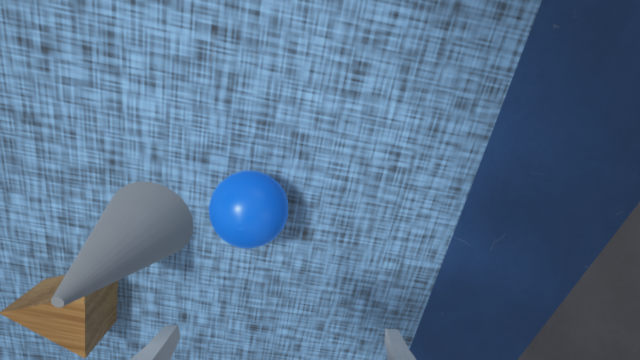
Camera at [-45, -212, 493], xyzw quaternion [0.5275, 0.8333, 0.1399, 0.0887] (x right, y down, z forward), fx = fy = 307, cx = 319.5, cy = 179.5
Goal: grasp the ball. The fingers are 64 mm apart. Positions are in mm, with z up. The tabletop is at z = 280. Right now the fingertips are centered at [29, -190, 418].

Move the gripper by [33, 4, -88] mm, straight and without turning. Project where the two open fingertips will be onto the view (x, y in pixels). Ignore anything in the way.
[231, 257] and [335, 259]

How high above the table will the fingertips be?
49 mm

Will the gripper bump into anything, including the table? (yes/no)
no
